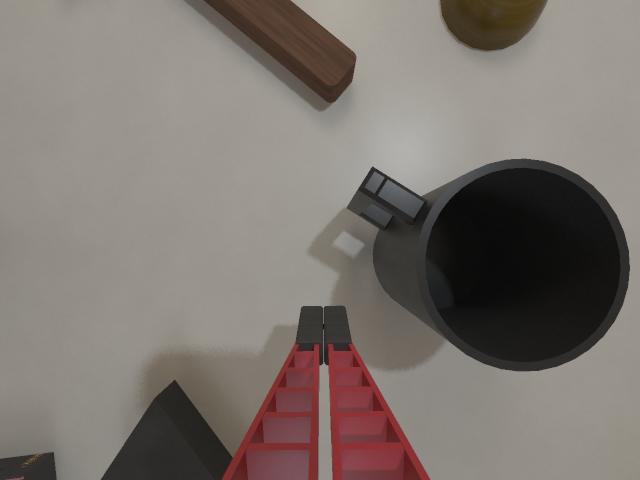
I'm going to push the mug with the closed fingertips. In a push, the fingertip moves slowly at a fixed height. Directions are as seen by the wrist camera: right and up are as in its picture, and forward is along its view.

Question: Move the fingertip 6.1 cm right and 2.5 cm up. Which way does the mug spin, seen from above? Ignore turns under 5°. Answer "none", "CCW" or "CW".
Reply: none

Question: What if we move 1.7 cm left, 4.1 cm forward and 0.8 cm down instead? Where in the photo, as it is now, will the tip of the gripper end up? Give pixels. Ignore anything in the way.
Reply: (295, 310)
